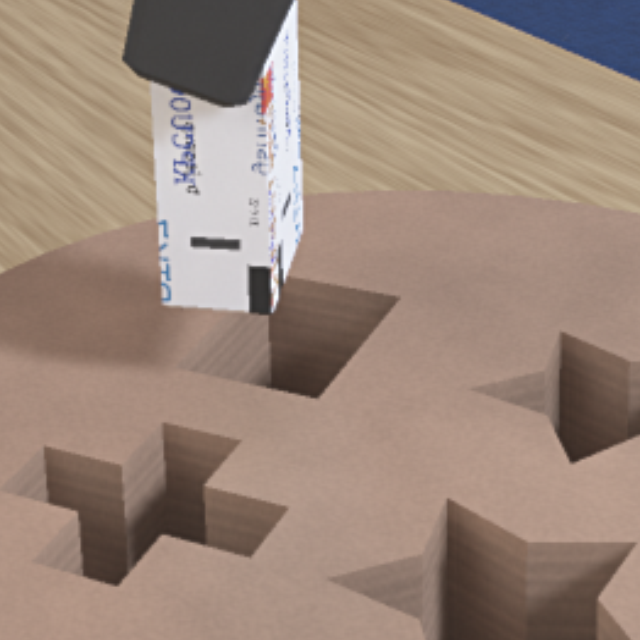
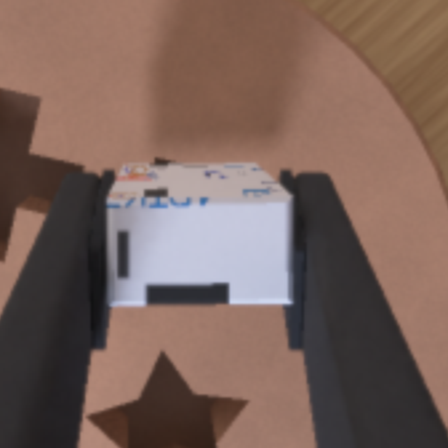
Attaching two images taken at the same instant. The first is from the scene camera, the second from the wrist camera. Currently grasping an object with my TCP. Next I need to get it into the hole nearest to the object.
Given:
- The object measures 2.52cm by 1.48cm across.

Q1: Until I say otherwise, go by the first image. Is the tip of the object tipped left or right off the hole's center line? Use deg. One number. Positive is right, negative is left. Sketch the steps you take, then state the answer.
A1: Tip at x=235, y=270
20 mm back along its center line: x=229, y=138
If it were straight, that would be at x=229, y=137
The difference has a component of 0.3 px right
At about 7.44 px/mm, that's 0.3 / 7.44 = 0.0 mm
Its back end leans asin(0.0 / 20) = 0° that way
Answer: 0
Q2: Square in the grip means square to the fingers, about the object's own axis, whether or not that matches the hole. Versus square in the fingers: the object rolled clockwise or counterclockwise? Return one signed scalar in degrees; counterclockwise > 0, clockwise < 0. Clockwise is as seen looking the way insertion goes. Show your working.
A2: Across its tip, its midline runs from x=188, y=267 to x=282, y=274
Square in the fingers, that would run from x=189, y=267 to x=282, y=274
So it's rolled about 0°
Answer: 0
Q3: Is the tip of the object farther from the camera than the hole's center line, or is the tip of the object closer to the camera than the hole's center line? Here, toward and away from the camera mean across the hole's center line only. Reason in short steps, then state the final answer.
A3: Tip at x=235, y=270, hole at x=290, y=331
Gap along the axis ≈ 12.3 mm
Pushed straight in, it lands at x=239, y=349
Its miss has a component of 17.4 px closer to the camera
Scale that way ≈ 3.43 px/mm
Offset = 17.4 / 3.43 = 5.1 mm
Answer: closer
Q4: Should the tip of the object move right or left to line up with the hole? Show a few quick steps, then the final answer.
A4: Tip at x=235, y=270, hole at x=290, y=331
Gap along the axis ≈ 12.3 mm
Pushed straight in, it lands at x=239, y=349
Its miss has a component of 52.3 px left
Scale that way ≈ 7.13 px/mm
Offset = 52.3 / 7.13 = 7.3 mm
Answer: right
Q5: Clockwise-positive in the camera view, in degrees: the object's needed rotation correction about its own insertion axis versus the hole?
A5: 14°
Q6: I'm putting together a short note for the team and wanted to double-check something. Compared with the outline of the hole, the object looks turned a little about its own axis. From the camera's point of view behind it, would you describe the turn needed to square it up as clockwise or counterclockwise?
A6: Clockwise
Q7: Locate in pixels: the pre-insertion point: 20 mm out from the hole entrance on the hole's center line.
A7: x=286, y=203
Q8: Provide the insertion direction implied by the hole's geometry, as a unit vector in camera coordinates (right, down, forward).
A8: [0.08, 0.95, 0.31]
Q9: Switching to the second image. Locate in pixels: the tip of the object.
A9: x=189, y=201
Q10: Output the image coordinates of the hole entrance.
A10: x=219, y=225
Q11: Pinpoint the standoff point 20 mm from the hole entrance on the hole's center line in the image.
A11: x=226, y=238
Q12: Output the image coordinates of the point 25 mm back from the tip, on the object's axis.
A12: x=193, y=217
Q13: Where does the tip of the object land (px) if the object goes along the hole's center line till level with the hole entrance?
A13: x=187, y=195
